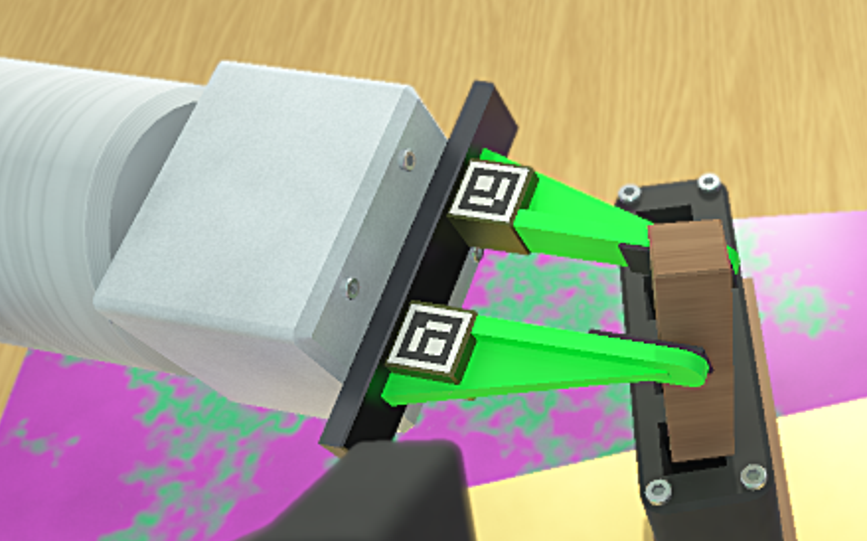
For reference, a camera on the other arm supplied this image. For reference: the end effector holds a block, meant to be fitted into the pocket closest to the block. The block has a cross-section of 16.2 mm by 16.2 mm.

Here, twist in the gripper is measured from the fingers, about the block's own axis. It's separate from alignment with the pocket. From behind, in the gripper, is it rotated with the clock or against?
against
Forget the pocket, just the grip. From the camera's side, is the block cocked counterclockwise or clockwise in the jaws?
counterclockwise
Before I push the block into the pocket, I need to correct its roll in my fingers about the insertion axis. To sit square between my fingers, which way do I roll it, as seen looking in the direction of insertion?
Clockwise
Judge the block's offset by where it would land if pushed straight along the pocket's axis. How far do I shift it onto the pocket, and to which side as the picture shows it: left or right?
2.6 mm to the left
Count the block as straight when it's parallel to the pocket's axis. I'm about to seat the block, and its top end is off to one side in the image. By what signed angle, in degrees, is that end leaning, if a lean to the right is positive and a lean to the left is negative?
6.1°
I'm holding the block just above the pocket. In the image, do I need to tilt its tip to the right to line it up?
Yes
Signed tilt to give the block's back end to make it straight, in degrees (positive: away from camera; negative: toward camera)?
-2.1°
